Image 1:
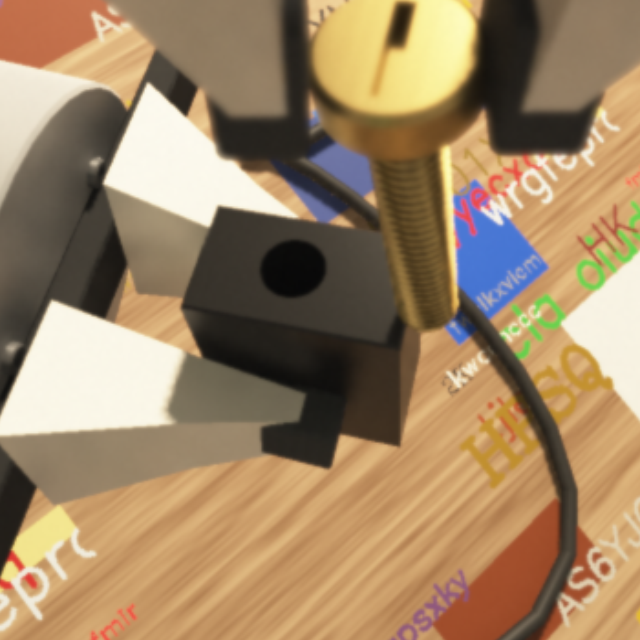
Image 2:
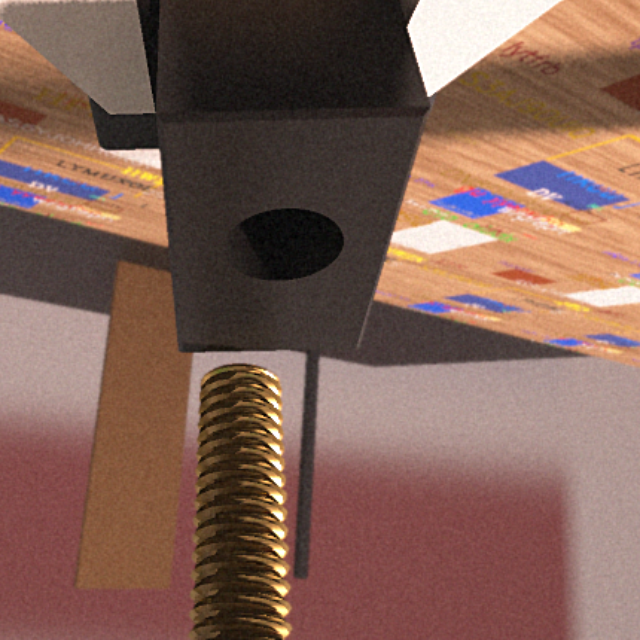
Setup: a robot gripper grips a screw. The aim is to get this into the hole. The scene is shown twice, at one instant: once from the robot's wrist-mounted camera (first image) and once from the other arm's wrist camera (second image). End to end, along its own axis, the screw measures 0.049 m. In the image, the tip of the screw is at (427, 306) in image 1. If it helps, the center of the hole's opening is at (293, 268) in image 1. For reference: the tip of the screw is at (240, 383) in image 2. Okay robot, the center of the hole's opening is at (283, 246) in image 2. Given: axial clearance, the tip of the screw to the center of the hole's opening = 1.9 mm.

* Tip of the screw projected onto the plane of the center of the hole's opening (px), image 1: (426, 313)
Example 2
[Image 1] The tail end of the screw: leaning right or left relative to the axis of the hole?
Left
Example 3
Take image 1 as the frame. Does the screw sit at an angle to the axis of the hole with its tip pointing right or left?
Right
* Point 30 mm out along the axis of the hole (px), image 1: (265, 130)
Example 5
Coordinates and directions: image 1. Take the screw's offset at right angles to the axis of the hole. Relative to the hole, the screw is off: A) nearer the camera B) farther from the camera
A
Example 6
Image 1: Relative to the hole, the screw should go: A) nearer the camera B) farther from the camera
B
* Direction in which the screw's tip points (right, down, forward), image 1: [0.17, 0.48, 0.86]
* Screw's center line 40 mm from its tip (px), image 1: (403, 117)
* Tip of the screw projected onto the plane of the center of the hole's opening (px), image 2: (239, 365)
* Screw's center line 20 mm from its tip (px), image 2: (240, 608)
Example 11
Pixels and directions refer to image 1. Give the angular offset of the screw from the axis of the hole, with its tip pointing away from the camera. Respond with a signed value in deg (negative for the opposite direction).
+1
